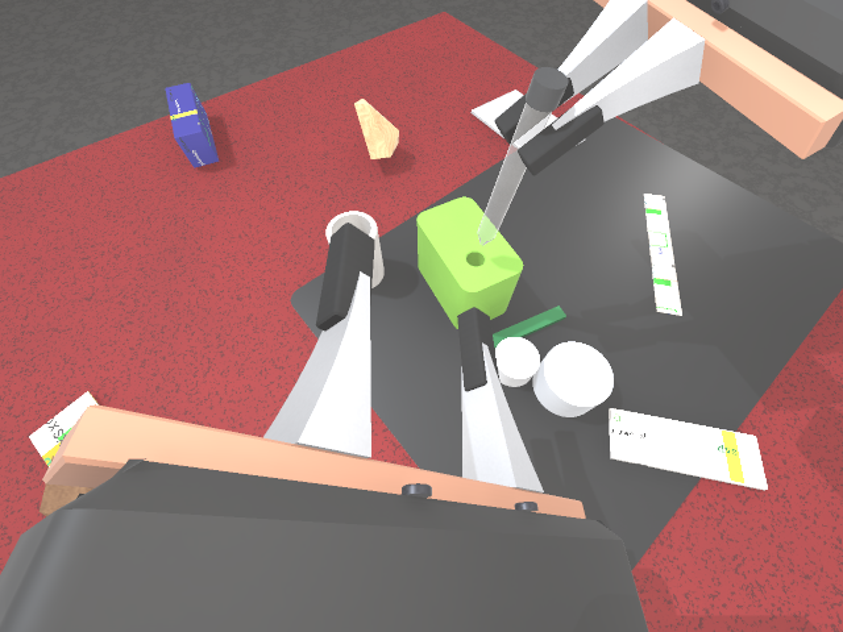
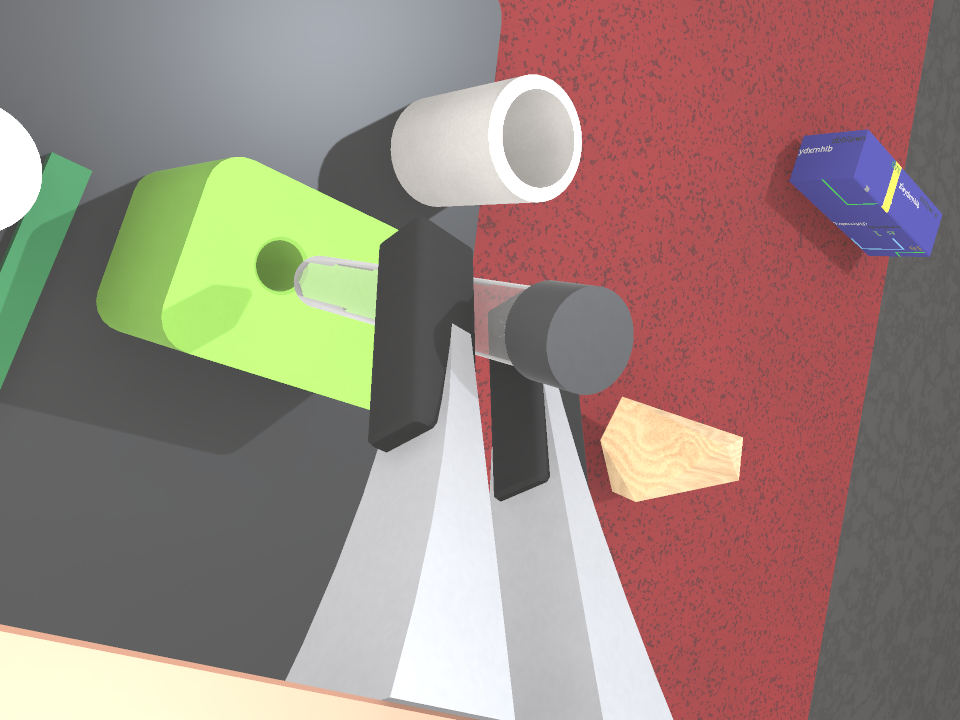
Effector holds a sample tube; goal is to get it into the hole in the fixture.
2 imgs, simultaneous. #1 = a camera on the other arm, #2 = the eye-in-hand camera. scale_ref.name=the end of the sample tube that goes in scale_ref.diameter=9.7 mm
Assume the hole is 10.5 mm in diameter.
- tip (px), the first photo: (482, 243)
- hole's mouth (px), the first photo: (475, 258)
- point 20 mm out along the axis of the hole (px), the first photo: (480, 234)
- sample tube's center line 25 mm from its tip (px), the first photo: (495, 212)
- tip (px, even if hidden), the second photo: (303, 278)
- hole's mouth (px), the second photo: (281, 266)
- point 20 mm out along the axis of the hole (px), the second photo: (327, 269)
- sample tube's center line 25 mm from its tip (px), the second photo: (353, 289)
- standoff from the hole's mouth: 12 mm
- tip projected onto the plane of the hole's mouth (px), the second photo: (276, 276)
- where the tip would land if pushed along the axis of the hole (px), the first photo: (479, 257)
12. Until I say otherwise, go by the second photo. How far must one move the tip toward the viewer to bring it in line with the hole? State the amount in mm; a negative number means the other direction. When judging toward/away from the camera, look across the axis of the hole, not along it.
-1
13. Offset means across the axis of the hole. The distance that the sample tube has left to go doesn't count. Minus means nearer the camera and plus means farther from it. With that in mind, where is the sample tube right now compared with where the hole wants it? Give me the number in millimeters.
-1 mm
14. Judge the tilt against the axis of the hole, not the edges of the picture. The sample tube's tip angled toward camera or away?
away
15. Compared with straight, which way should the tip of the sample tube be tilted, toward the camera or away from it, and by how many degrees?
Toward the camera, 6°
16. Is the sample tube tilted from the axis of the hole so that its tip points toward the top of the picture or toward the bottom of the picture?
up
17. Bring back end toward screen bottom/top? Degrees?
Toward screen top, 2°
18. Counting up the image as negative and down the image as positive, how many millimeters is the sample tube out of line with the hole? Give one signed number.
+2 mm
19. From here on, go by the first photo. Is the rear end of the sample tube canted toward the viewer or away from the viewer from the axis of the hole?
toward
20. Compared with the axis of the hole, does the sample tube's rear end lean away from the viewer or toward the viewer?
toward
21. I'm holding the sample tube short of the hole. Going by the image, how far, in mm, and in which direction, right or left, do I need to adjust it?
2 mm, left
